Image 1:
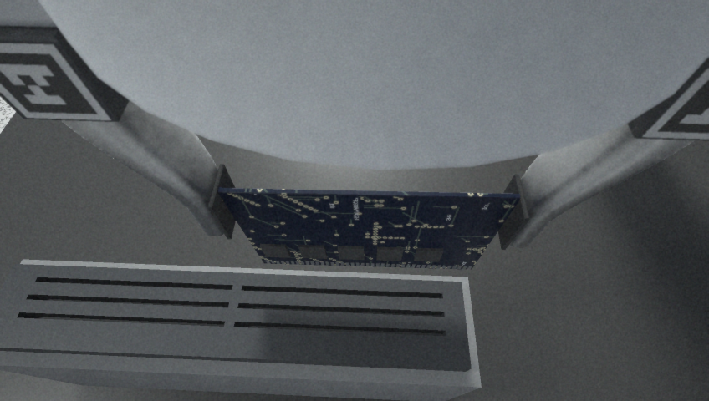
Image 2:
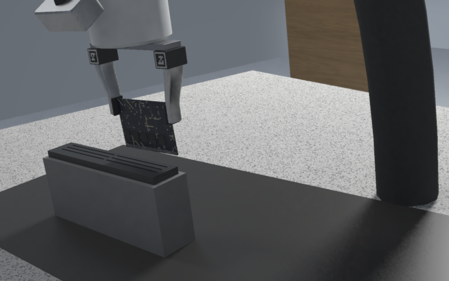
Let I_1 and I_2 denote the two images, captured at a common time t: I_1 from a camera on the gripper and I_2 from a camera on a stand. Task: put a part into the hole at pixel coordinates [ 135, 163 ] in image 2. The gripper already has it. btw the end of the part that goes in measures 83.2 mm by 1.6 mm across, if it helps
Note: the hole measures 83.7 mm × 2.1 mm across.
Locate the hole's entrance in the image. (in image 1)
(340, 309)

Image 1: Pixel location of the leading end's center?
(366, 264)

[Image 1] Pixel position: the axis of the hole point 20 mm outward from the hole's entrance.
(338, 294)

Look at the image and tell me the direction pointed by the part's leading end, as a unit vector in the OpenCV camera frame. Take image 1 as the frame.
[0.03, 0.50, 0.86]

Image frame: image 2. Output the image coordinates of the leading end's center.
(151, 150)

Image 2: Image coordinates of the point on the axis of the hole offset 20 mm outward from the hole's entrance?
(132, 145)

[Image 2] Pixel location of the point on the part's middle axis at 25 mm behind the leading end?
(146, 128)

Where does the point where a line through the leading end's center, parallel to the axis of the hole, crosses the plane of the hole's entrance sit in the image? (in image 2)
(152, 160)

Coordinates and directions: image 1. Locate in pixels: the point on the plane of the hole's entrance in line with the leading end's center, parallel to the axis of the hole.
(365, 274)

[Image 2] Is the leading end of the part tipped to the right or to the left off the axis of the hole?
Right

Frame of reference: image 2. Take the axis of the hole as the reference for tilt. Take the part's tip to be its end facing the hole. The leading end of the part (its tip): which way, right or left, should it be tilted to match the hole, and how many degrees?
Left, 2°

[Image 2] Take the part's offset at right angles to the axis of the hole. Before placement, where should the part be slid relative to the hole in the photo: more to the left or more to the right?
It should be slid more to the left.

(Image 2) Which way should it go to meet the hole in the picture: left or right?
Left

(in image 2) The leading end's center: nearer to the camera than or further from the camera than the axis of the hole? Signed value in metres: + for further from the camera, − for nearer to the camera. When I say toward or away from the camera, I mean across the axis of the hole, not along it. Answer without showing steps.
0.0017

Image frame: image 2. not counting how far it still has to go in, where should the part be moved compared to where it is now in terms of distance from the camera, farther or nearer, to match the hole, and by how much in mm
nearer, 1.7 mm
